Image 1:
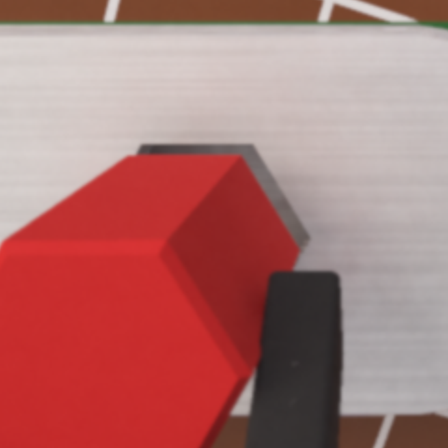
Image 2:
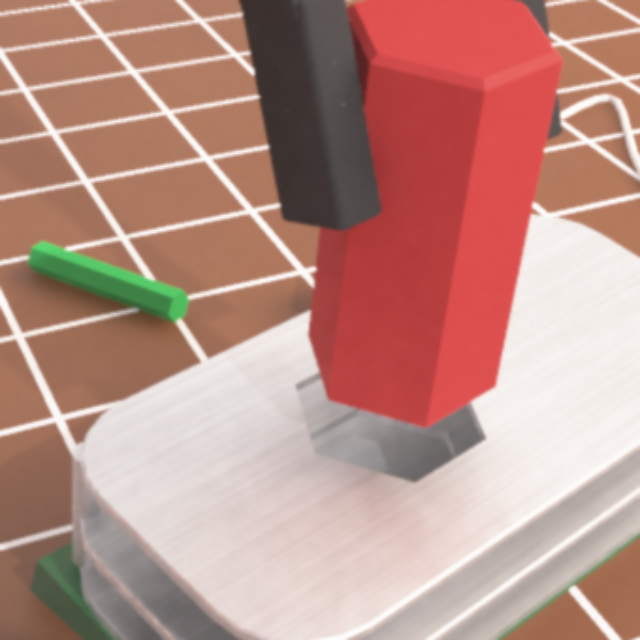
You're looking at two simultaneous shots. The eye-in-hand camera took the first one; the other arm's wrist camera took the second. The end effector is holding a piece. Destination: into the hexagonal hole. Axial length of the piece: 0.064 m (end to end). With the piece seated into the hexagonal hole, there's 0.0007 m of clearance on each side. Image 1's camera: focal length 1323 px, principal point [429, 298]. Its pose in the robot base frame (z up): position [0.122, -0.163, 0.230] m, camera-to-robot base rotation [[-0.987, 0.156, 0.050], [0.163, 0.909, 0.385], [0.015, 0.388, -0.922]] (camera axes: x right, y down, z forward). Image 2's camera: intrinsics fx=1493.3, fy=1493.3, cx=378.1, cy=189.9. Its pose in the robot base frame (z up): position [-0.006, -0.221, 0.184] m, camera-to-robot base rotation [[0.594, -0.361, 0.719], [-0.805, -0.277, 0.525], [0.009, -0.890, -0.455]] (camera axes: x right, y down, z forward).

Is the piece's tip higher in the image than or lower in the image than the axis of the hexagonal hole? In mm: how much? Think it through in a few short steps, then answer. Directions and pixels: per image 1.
Tip at [190, 248], hexagonal hole at [201, 238]
Gap along the axis ≈ 10.7 mm
Pushed straight in, it lands at [201, 234]
Its miss has a component of 4.2 px up in the image
Scale that way ≈ 6.22 px/mm
Offset = 4.2 / 6.22 = 0.7 mm
Answer: higher, 0.7 mm
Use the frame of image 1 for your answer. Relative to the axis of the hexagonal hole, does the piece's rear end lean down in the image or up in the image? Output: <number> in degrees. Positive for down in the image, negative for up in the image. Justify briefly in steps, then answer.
Tip at [190, 248]
50 mm back along its center line: [119, 341]
If it were straight, that would be at [119, 341]
The difference has a component of 0.0 px down in the image
At about 8.51 px/mm, that's 0.0 / 8.51 = 0.0 mm
Its rear end leans asin(0.0 / 50) = 0° that way
Answer: 0
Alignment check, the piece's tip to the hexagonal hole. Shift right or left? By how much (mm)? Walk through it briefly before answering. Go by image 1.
Tip at [190, 248], hexagonal hole at [201, 238]
Gap along the axis ≈ 10.7 mm
Pushed straight in, it lands at [201, 234]
Its miss has a component of 0.3 px right
Scale that way ≈ 6.35 px/mm
Offset = 0.3 / 6.35 = 0.0 mm
Answer: 0.0 mm
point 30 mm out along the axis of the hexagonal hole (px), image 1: [167, 283]
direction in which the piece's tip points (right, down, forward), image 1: [-0.01, -0.25, 0.97]
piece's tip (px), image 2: [399, 366]
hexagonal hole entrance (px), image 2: [389, 411]
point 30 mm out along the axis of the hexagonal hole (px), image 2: [411, 272]
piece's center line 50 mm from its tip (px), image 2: [440, 111]
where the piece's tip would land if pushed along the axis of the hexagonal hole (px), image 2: [392, 413]
